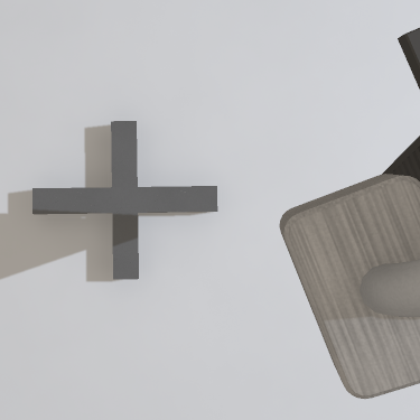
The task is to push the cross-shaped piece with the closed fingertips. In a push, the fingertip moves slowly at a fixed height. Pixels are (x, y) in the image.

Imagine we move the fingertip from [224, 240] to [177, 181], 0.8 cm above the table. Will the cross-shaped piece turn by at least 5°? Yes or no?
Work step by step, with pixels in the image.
In the image, it goes mostly up.
The center of mass is at [124, 200].
The push's line passes right of the center of mass.
Pushing up, right of the center of mass, turns it counterclockwise.
Answer: Yes
